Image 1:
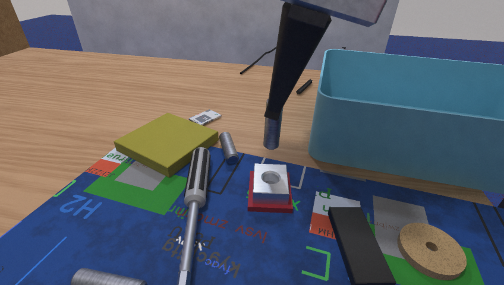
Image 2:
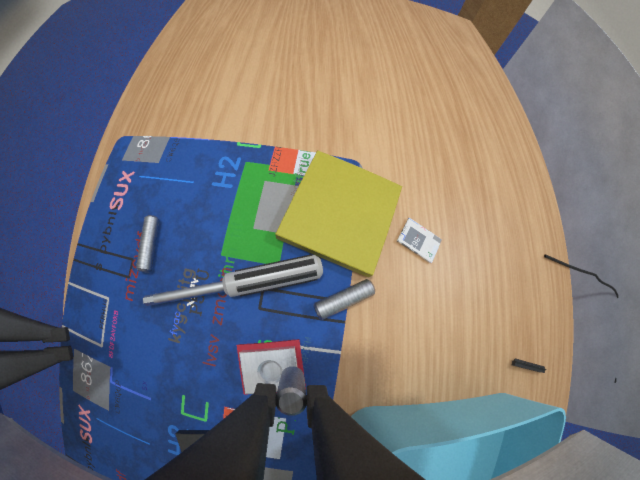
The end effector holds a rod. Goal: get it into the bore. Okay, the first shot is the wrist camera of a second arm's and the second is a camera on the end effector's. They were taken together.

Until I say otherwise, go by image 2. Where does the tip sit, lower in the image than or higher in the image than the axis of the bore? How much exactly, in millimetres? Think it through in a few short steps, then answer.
Tip at (292, 376), bore at (270, 372)
Gap along the axis ≈ 22.4 mm
Pushed straight in, it lands at (292, 368)
Its miss has a component of 4.2 px up in the image
Scale that way ≈ 1.41 px/mm
Offset = 4.2 / 1.41 = 3.0 mm
Final answer: Higher, 3.0 mm

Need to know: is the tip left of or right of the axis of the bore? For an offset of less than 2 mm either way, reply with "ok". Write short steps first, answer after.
Tip at (292, 376), bore at (270, 372)
Gap along the axis ≈ 22.4 mm
Pushed straight in, it lands at (292, 368)
Its miss has a component of 22.7 px right
Scale that way ≈ 1.5 px/mm
Offset = 22.7 / 1.5 = 15.1 mm
Final answer: Right
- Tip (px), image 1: (270, 146)
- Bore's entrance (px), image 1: (270, 177)
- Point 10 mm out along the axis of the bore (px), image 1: (271, 168)
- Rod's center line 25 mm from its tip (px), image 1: (273, 121)
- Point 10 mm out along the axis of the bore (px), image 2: (268, 375)
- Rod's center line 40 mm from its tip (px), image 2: (291, 398)
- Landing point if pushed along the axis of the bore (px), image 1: (269, 165)
